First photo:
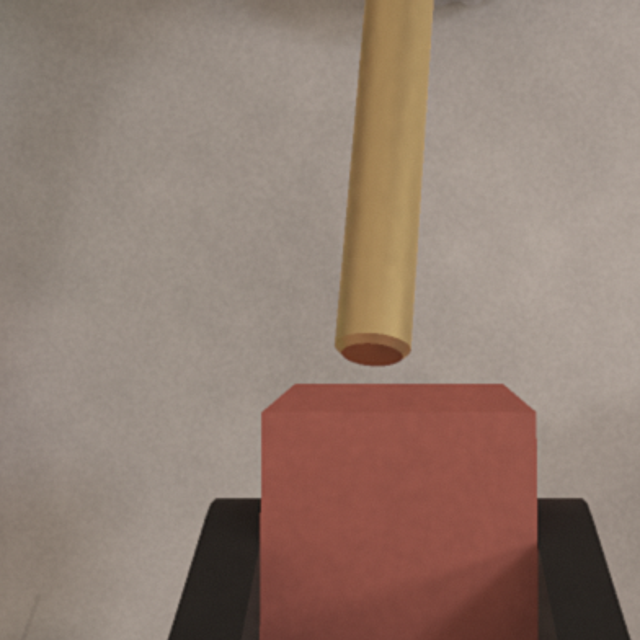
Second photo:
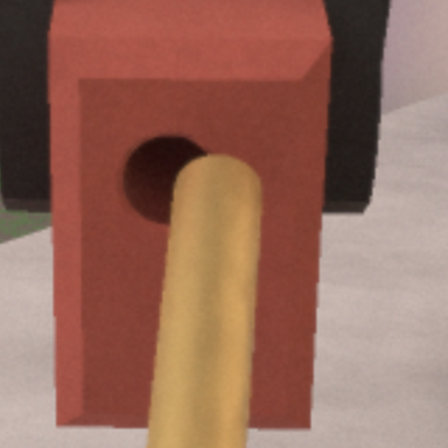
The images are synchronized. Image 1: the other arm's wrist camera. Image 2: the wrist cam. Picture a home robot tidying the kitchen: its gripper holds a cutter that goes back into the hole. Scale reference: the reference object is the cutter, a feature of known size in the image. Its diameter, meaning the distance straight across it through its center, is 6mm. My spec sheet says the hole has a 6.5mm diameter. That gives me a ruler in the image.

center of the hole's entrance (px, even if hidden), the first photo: x=415, y=389
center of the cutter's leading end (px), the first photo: x=372, y=355
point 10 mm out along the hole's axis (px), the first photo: x=415, y=263
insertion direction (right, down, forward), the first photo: [0.00, 1.00, -0.06]
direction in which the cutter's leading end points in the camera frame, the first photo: [-0.06, 0.94, -0.35]
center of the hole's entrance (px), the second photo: x=169, y=182
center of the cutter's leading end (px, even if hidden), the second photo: x=218, y=186
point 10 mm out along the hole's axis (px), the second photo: x=169, y=235
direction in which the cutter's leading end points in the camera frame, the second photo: [0.08, -0.75, 0.66]
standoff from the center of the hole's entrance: 3 mm
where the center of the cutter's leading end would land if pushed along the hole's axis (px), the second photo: x=217, y=173
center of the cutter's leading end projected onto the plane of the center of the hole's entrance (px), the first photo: x=372, y=389

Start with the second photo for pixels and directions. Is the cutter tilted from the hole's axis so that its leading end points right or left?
right

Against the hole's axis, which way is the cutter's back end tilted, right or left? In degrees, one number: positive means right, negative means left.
-4

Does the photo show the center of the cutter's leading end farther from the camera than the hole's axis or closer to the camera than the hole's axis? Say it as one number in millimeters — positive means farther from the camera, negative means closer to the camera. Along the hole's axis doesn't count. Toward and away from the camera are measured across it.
-1

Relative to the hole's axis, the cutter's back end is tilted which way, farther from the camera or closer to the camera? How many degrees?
farther, 17 degrees

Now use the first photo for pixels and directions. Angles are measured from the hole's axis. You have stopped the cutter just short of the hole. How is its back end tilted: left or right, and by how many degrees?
Right, 4°

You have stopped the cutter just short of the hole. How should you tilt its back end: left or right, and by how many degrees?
Left, 4°

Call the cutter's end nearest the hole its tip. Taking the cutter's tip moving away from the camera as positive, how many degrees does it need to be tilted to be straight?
17°

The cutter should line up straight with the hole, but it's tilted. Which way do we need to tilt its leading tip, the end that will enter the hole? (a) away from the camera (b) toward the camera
a
